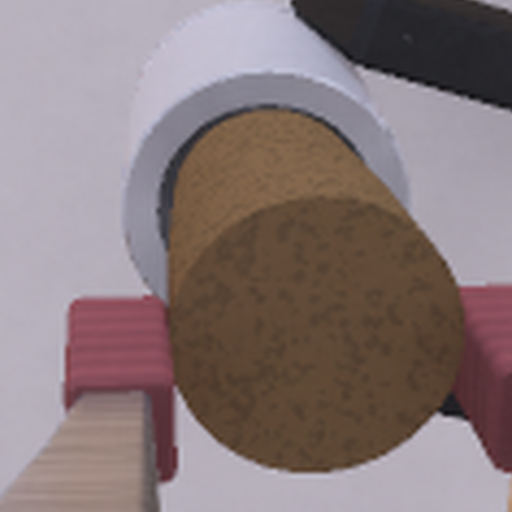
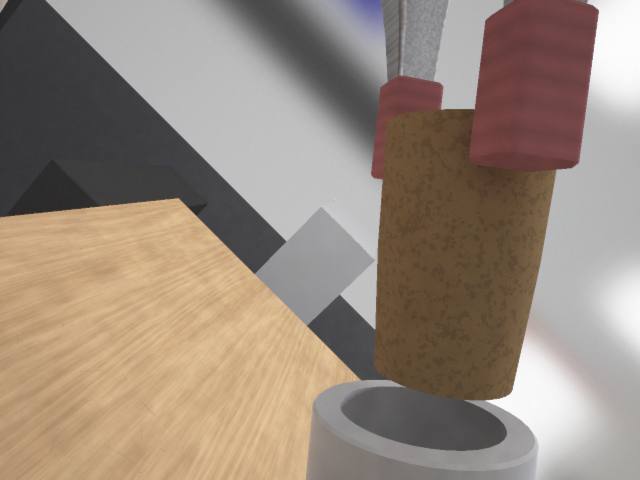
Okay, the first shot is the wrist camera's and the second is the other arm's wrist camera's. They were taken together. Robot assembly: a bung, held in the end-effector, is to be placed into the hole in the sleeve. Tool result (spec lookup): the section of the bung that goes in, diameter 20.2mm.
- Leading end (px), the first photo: (268, 201)
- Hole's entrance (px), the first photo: (266, 210)
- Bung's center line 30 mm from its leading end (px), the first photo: (313, 327)
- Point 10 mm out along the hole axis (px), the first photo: (273, 245)
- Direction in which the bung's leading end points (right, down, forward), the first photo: [-0.03, -0.26, 0.97]
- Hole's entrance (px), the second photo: (420, 413)
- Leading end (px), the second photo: (441, 373)
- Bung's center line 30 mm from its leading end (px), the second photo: (468, 145)
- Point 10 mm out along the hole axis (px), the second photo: (427, 336)
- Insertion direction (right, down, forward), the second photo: [-0.09, 1.00, 0.00]
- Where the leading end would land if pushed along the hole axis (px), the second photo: (437, 412)
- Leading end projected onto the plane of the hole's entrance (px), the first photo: (264, 185)

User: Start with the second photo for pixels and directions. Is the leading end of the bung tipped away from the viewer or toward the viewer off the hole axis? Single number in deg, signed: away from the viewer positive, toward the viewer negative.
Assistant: 2

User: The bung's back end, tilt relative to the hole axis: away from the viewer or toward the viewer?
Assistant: Toward

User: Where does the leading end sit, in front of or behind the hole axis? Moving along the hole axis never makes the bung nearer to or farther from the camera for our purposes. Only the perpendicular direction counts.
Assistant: Behind

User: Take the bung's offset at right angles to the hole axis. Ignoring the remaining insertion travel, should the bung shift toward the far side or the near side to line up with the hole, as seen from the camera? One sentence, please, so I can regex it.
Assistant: It should shift toward the near side.

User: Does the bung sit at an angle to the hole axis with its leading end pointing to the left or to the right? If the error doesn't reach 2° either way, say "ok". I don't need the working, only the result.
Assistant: ok
